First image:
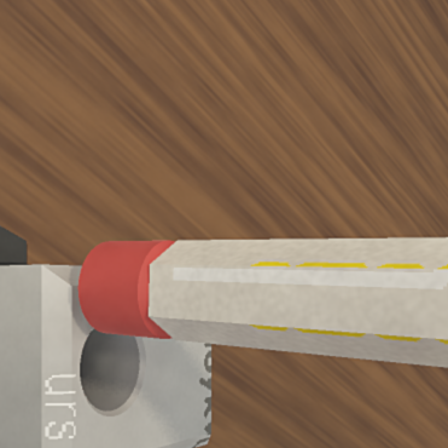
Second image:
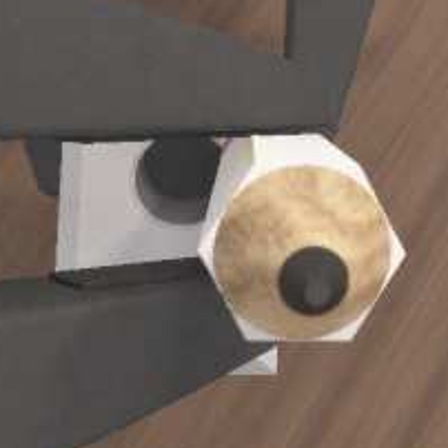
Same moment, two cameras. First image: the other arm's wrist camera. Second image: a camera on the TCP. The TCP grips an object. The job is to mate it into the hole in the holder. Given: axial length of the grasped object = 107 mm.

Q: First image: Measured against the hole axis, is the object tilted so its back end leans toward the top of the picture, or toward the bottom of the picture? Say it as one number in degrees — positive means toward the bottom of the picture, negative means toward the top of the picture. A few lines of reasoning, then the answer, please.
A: Leading end at (104, 287)
30 mm back along its center line: (342, 297)
If it were straight, that would be at (344, 287)
The difference has a component of 10.7 px toward the bottom of the picture
At about 10.76 px/mm, that's 10.7 / 10.76 = 1.0 mm
Its back end leans asin(1.0 / 30) = 2° that way, so its leading end points toward the top of the picture
So: 2
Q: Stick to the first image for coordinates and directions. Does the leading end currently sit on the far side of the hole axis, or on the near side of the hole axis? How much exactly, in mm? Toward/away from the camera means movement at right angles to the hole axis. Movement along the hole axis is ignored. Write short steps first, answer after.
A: Leading end at (104, 287), hole at (114, 365)
Gap along the axis ≈ 1.5 mm
Pushed straight in, it lands at (94, 287)
Its miss has a component of 23.8 px to the near side
Scale that way ≈ 5.41 px/mm
Offset = 23.8 / 5.41 = 4.4 mm
So: 4.4 mm to the near side
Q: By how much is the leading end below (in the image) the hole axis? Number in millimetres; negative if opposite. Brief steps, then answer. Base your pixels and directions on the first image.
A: Leading end at (104, 287), hole at (114, 365)
Gap along the axis ≈ 1.5 mm
Pushed straight in, it lands at (94, 287)
Its miss has a component of 77.5 px toward the top of the picture
Scale that way ≈ 8.17 px/mm
Offset = 77.5 / 8.17 = 9.5 mm
So: -9.5
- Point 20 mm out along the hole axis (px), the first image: (255, 378)
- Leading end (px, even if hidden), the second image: (269, 152)
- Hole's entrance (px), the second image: (184, 179)
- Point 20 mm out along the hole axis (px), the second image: (182, 195)
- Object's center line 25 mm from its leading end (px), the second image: (273, 166)
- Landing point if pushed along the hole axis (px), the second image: (268, 151)
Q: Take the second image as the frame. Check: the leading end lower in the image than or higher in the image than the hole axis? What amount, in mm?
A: 3.1 mm higher
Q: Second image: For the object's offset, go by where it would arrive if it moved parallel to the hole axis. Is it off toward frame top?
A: Yes
